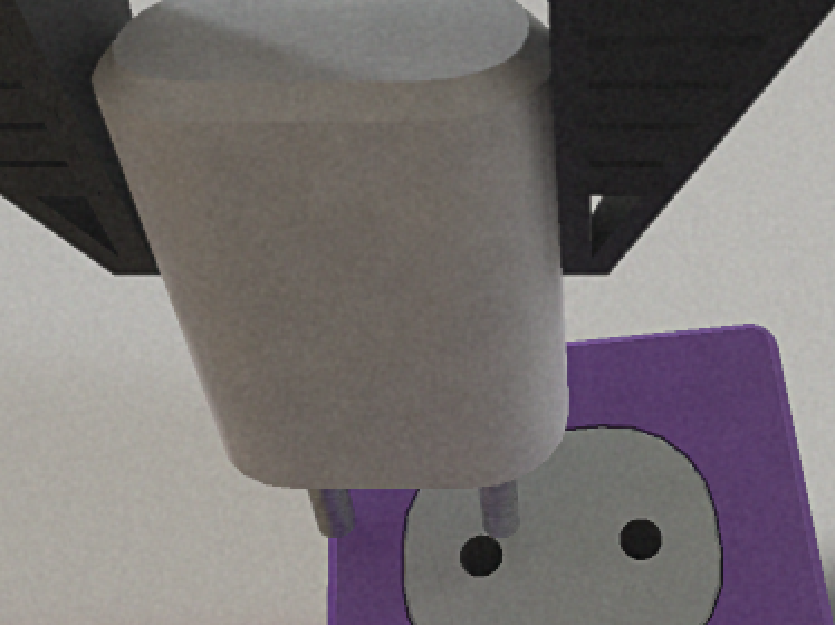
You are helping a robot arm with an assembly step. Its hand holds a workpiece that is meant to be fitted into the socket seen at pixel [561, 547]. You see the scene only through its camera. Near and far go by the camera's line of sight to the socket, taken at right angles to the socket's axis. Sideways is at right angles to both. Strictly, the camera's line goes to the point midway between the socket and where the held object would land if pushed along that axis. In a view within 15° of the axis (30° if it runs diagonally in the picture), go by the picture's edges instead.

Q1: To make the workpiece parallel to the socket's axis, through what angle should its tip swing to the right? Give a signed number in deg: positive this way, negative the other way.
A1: 10

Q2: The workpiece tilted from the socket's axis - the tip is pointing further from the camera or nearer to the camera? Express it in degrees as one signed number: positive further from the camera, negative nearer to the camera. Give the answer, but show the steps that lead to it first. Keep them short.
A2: If it were straight, the workpiece would be seen about 21° from end-on
It's seen about 40° from end-on
Its tail end leans 40 - 21 = 19° further from the camera, so its tip points nearer to the camera
Answer: -19

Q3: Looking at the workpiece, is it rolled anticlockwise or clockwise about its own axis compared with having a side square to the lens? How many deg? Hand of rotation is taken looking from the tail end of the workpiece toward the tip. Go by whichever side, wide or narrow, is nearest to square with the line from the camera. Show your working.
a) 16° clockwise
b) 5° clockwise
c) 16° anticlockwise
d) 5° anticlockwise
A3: Across its tip, its midline runs from (320, 526) to (519, 526)
Square to the camera, that would run from (318, 547) to (517, 505)
So it's rolled about 16° clockwise
Answer: a

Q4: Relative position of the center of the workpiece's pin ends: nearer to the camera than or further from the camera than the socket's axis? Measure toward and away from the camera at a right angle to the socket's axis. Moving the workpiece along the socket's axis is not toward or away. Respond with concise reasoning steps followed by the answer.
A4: Tip at (419, 526), socket at (561, 547)
Gap along the axis ≈ 3.7 mm
Pushed straight in, it lands at (425, 535)
Its miss has a component of 64.7 px further from the camera
Scale that way ≈ 8.04 px/mm
Offset = 64.7 / 8.04 = 8.0 mm
Answer: Further

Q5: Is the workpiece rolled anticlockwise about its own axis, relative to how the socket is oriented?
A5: No

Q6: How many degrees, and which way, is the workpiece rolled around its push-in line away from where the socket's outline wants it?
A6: 6° clockwise.
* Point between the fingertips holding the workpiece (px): (367, 254)
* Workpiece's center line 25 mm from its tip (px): (389, 367)
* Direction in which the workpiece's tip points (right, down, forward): [0.00, 0.74, 0.67]
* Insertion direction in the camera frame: [0.02, 0.44, 0.90]
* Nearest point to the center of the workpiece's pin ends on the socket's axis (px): (559, 538)
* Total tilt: 21°
